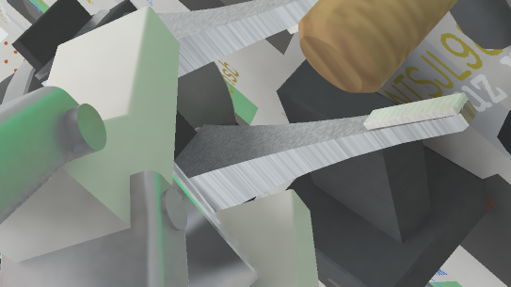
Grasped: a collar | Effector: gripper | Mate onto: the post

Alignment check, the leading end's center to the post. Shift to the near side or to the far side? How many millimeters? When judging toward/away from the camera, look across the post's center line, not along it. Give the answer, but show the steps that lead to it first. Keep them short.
Leading end at [184, 179], post at [330, 64]
Gap along the axis ≈ 27.5 mm
Pushed straight on, it lands at [299, 54]
Its miss has a component of 12.5 px to the far side
Scale that way ≈ 2.34 px/mm
Offset = 12.5 / 2.34 = 5.3 mm
Answer: near side, 5.3 mm
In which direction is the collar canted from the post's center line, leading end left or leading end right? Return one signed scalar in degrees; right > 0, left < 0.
9
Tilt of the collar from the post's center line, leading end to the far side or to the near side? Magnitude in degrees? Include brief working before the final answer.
If it were straight, the collar would be seen about 83° from end-on
It's seen about 92° from end-on
Its back end leans 92 - 83 = 9° to the far side, so its leading end points to the near side
Answer: near side, 9°
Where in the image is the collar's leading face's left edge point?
[107, 85]
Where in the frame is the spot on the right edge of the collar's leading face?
[261, 274]
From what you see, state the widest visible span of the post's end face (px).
79 px
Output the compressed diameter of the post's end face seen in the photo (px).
29 px
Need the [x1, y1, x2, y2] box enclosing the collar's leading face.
[105, 84, 261, 276]
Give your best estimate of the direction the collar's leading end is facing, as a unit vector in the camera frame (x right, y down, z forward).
[0.78, -0.63, -0.03]
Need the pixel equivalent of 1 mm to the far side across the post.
2.5
